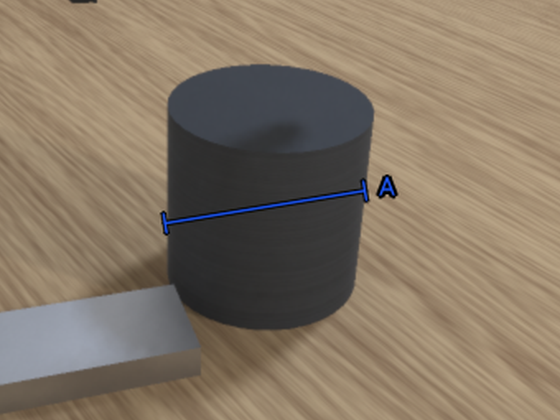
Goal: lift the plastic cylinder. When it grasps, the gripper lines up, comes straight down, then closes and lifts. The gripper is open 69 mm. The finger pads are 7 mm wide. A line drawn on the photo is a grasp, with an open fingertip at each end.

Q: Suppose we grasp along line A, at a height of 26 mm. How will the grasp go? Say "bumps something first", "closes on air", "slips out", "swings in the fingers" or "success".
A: success
